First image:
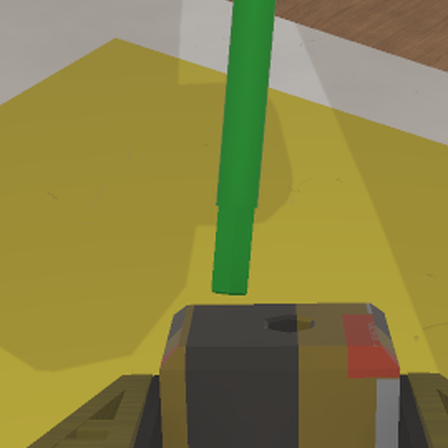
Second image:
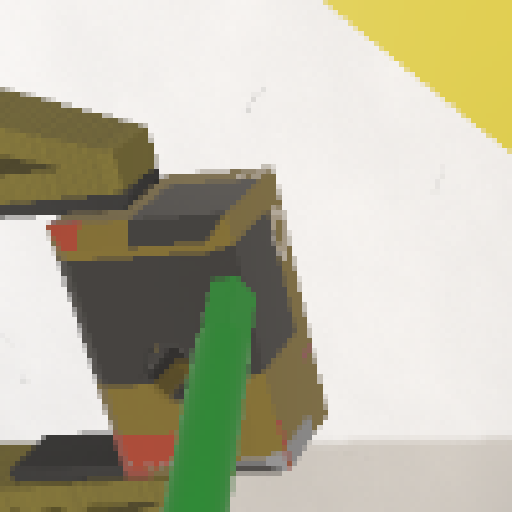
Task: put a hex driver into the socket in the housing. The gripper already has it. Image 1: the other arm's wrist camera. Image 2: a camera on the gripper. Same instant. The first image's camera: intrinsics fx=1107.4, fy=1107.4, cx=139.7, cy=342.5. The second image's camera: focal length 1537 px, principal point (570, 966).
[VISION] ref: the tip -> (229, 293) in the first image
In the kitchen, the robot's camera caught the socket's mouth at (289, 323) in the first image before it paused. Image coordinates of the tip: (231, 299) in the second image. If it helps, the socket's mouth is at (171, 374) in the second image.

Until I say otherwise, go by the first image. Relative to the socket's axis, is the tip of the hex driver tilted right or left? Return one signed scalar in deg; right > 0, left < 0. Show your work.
Tip at (229, 293)
20 mm back along its center line: (244, 118)
If it were straight, that would be at (224, 120)
The difference has a component of 18.8 px right
At about 8.98 px/mm, that's 18.8 / 8.98 = 2.1 mm
Its back end leans asin(2.1 / 20) = 6° that way, so its tip points left
Answer: -6
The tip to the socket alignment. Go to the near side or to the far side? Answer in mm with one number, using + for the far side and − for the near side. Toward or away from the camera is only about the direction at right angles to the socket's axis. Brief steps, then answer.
The first image: tip at (229, 293), socket at (289, 323)
The second image: tip at (231, 299), socket at (171, 374)
Let g be the gap along the axis, d the offset away from the first image's camera, and s the offset to the right in the first image
s ≈ -6.7 mm
In the first image it looks 3.5 mm out along the axis: 0.94 g + 0.33 d + 0.01 s = 3.5
In the second image it looks -8.7 mm out along the axis: 0.52 g - 0.69 d + 0.5 s = -8.7
Solving: g = 0.8 mm, d = 8.4 mm
Answer: -8.4
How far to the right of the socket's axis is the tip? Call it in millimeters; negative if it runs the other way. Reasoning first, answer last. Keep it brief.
Tip at (229, 293), socket at (289, 323)
Gap along the axis ≈ 0.9 mm
Pushed straight in, it lands at (229, 300)
Its miss has a component of 59.5 px left
Scale that way ≈ 8.94 px/mm
Offset = 59.5 / 8.94 = 6.7 mm
Answer: -6.7
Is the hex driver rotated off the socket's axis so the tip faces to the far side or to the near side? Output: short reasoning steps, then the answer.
If it were straight, the hex driver would be seen about 72° from end-on
It's seen about 85° from end-on
Its back end leans 85 - 72 = 13° to the far side, so its tip points to the near side
Answer: near side
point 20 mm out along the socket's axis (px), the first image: (288, 139)
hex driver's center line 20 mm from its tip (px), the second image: (213, 404)
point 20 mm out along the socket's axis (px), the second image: (90, 464)
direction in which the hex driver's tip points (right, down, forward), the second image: [-0.08, -0.73, 0.68]
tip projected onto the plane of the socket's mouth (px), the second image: (234, 296)
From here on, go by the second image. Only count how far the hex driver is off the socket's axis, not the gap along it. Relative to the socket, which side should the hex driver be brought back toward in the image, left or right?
Left
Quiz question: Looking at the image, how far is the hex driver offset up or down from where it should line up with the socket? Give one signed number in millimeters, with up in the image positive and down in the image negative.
+7.7 mm
